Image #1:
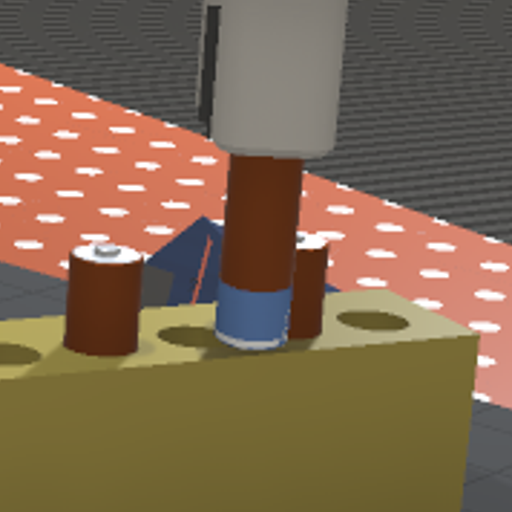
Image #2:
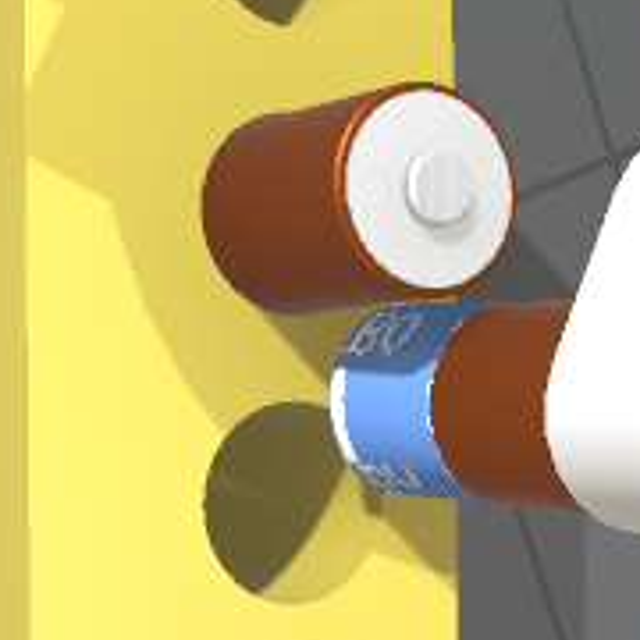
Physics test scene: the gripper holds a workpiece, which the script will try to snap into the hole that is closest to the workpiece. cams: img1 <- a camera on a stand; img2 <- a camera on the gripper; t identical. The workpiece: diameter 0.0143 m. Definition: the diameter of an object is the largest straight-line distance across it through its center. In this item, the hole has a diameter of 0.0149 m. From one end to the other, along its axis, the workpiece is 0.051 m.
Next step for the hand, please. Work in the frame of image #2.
Tilt the workpiece's back end 2 degrees up in the image and 5 degrees closer to the camera, pivoting on its tip. Shift the workpiece 7.7 mm down in the image and 8.3 mm closer to the camera. Then guide it straight in.
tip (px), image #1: [250, 337]
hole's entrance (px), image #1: [194, 336]
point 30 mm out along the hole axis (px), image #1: [206, 187]
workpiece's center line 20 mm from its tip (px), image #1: [259, 240]
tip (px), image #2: [404, 398]
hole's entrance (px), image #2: [295, 502]
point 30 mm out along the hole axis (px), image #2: [541, 514]
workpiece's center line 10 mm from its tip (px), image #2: [490, 402]
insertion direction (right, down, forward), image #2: [-0.61, 0.00, 0.79]
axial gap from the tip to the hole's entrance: 1.7 mm
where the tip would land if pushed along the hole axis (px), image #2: [392, 399]
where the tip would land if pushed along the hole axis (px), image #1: [249, 346]
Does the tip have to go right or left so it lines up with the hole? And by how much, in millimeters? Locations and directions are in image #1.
10.9 mm left
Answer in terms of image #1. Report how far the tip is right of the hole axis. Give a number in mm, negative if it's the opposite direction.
10.9
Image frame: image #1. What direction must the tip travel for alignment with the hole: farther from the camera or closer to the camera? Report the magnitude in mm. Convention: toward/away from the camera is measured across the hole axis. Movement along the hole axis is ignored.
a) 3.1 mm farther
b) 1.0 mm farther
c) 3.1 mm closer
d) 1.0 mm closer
a
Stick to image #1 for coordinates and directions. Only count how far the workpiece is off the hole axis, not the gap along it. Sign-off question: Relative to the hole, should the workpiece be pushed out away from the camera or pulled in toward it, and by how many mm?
Out away from the camera, 3.1 mm
